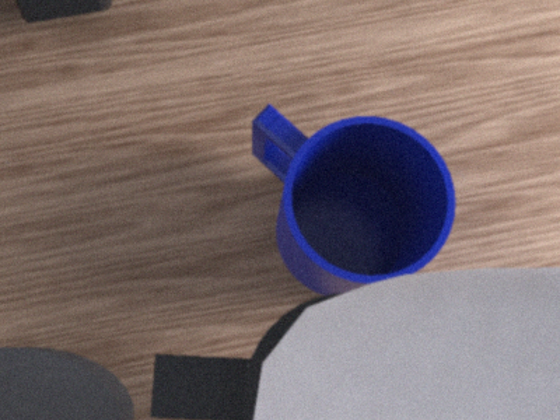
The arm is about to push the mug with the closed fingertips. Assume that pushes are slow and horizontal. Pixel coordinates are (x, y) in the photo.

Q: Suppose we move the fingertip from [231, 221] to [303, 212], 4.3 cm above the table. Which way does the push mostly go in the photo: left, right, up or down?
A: right

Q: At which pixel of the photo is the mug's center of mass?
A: [343, 211]

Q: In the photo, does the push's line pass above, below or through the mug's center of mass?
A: Through it

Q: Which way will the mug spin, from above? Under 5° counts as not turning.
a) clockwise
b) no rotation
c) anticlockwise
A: b
